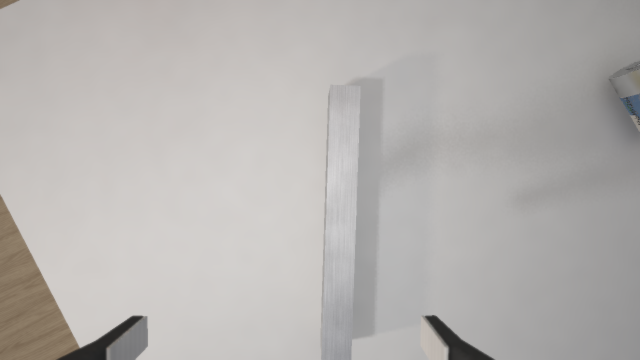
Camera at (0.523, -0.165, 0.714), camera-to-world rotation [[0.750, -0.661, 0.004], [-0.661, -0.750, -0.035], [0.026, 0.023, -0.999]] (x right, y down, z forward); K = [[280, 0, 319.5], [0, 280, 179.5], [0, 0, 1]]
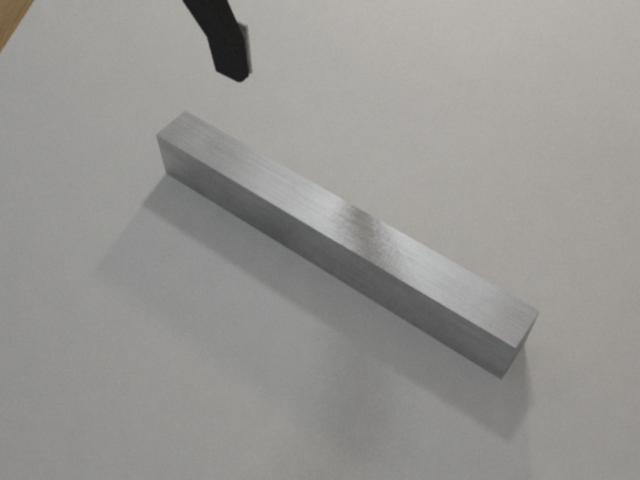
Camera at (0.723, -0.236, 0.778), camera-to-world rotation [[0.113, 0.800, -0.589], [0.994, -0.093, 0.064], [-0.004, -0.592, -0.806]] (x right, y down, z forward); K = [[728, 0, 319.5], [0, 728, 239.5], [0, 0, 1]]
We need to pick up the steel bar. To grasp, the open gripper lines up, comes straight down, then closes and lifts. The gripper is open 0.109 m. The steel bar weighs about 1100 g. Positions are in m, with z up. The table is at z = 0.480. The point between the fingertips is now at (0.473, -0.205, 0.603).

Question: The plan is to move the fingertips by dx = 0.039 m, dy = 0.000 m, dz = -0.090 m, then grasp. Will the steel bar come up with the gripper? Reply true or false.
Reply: false

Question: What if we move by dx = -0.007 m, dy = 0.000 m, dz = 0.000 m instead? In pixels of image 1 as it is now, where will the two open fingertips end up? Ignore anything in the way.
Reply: (135, 342) and (407, 341)

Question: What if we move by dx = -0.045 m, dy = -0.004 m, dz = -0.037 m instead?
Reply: (130, 353) and (336, 352)
